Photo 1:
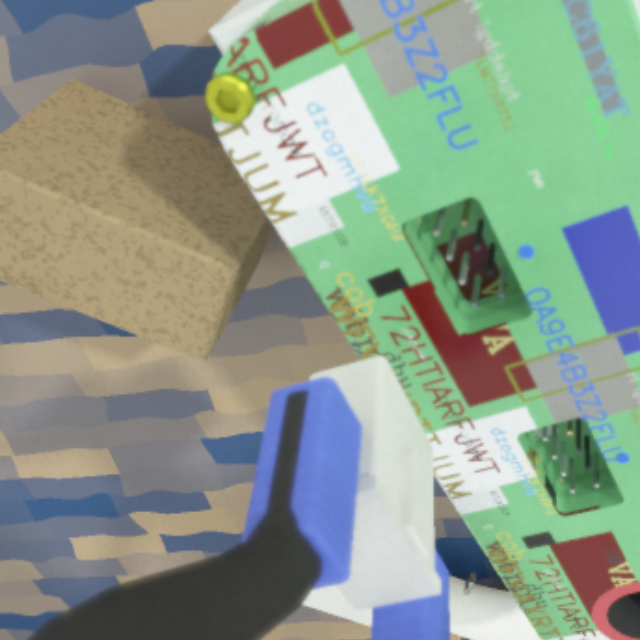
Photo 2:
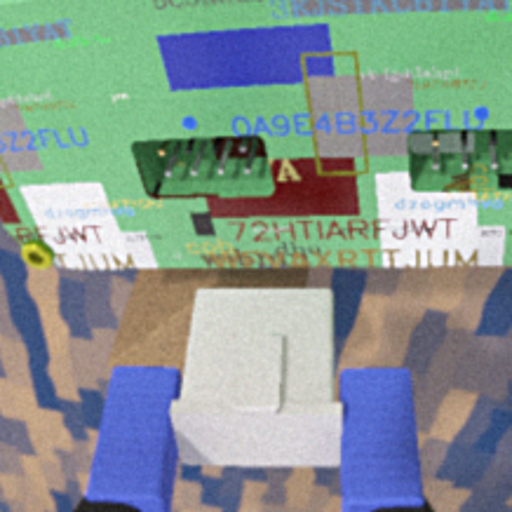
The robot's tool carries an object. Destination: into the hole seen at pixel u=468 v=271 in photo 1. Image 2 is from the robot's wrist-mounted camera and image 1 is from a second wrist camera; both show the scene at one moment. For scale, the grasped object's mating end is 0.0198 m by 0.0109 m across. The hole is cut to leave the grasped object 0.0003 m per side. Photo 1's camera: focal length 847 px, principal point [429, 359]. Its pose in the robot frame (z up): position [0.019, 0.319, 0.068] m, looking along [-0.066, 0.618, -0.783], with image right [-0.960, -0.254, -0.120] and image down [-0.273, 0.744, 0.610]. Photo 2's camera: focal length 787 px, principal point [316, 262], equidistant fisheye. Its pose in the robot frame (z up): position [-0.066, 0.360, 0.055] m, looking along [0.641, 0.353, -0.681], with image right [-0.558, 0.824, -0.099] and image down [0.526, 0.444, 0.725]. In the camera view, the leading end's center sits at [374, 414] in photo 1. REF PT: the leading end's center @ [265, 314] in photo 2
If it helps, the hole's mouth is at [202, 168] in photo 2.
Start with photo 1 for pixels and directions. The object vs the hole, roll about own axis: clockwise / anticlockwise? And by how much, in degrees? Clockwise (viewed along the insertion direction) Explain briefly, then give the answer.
Across its leading end, its midline runs from [337, 423] to [411, 404]
Matched to the hole, that would run from [339, 426] to [409, 401]
So it's rolled about 6° clockwise
Answer: clockwise, 6 deg

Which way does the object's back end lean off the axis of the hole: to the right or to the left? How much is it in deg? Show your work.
Leading end at [374, 414]
20 mm back along its center line: [365, 533]
If it were straight, that would be at [345, 525]
The difference has a component of 21.6 px to the right
At about 8.39 px/mm, that's 21.6 / 8.39 = 2.6 mm
Its back end leans asin(2.6 / 20) = 7° that way, so its leading end points to the left
Answer: right, 7 deg

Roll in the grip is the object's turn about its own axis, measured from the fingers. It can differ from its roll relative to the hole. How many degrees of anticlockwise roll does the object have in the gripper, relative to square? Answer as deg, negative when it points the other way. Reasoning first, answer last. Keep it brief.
Across its leading end, its midline runs from [337, 423] to [411, 404]
Square in the fingers, that would run from [337, 423] to [411, 404]
So it's rolled about 0°
Answer: 0

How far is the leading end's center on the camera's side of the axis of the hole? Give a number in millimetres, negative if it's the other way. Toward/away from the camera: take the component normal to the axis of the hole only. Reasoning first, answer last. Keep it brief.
Photo 1: leading end at [374, 414], hole at [468, 271]
Photo 2: leading end at [265, 314], hole at [202, 168]
Let g be the gap along the axis, d the offset away from photo 1's camera, and s the offset to the right in photo 1
s ≈ -8.6 mm
In photo 1 it looks 21.2 mm out along the axis: 0.53 g + 0.84 d + 0.06 s = 21.2
In photo 2 it looks 15.3 mm across the axis (right is positive): 0.98 d + 0.18 s = 15.3
Solving: g = 13.7 mm, d = 17.2 mm
Answer: -17.2

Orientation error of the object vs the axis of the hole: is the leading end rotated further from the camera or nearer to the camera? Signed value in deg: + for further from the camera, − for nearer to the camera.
-2

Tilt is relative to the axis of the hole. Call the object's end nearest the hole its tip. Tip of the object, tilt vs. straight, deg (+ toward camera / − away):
2°
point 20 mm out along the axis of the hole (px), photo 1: [454, 360]
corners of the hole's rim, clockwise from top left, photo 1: [398, 224], [476, 194], [535, 315], [461, 339]
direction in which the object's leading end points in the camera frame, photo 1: [0.00, -0.66, 0.75]
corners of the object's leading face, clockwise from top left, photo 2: [195, 287], [333, 287], [331, 339], [203, 338]
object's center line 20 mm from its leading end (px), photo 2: [258, 422]
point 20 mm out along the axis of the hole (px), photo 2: [171, 267]
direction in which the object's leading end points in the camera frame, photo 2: [0.00, -0.66, 0.75]
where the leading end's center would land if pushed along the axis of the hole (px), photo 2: [277, 248]
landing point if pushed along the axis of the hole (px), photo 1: [389, 353]
